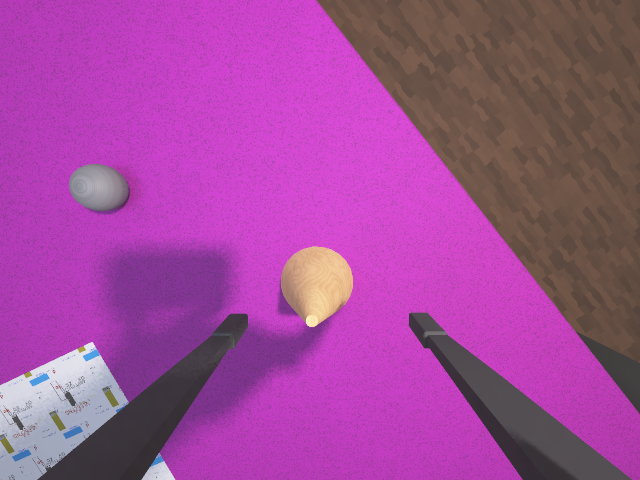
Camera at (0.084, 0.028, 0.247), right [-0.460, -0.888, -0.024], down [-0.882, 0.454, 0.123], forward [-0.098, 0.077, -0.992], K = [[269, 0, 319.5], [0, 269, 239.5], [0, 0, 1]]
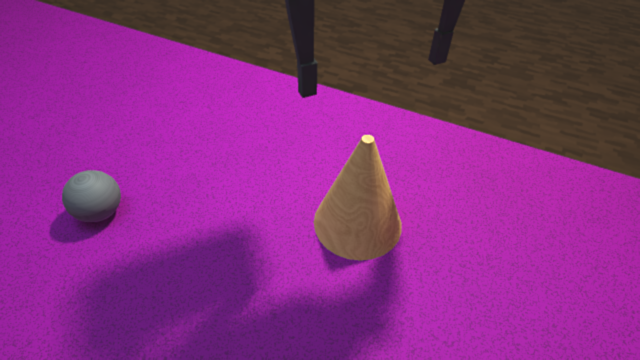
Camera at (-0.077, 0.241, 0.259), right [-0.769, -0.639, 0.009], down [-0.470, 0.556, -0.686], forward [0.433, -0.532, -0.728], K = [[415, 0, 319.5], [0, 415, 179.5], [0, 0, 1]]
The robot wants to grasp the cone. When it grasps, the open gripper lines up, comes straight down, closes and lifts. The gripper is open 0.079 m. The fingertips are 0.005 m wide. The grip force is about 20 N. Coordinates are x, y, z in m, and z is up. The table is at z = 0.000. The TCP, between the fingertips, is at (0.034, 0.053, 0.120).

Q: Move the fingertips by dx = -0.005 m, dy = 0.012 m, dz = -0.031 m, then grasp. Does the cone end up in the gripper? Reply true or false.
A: false
